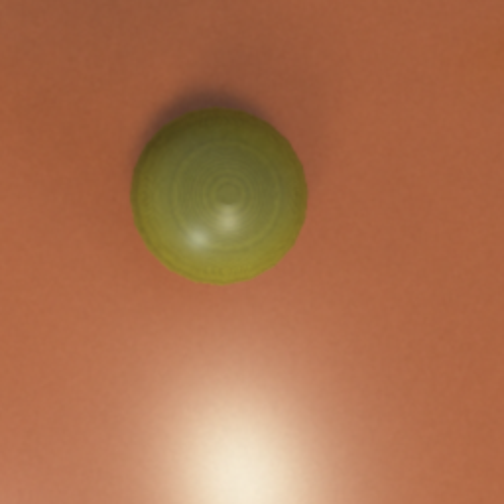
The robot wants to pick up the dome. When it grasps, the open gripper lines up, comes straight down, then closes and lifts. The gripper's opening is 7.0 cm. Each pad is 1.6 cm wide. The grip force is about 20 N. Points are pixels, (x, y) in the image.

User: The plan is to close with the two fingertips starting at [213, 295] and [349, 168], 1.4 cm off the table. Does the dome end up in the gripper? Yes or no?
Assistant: No
